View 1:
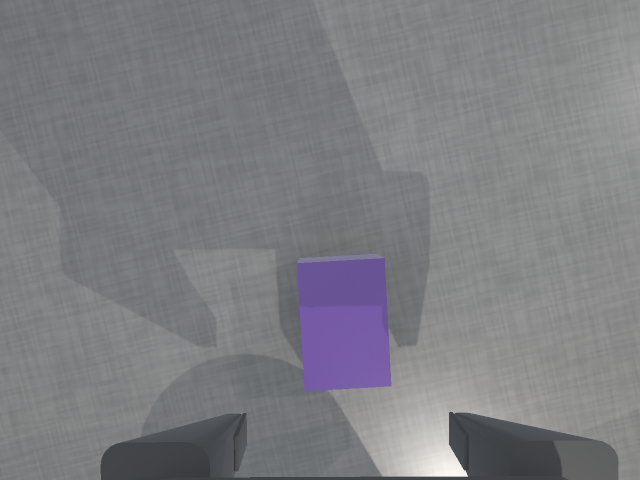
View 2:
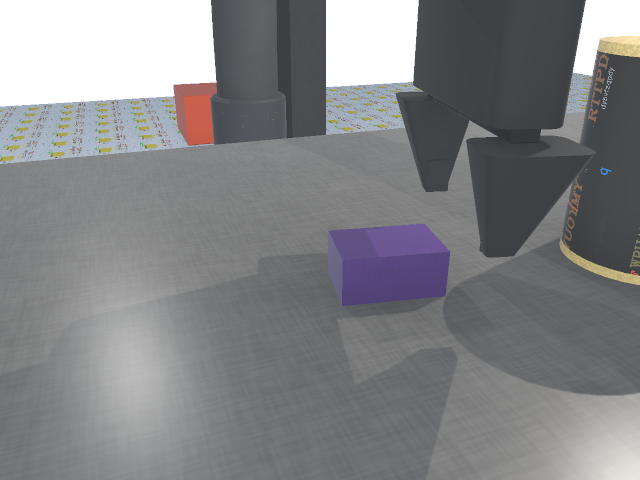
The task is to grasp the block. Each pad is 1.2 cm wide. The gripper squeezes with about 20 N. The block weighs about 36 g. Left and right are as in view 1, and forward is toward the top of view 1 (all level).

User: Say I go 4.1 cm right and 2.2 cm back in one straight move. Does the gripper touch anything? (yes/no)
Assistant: no
